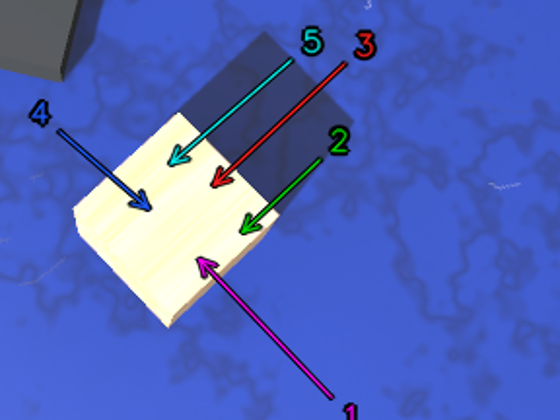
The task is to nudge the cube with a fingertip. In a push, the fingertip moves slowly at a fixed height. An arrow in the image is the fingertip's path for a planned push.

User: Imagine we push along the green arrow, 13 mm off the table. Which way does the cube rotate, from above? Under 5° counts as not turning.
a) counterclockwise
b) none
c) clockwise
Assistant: c
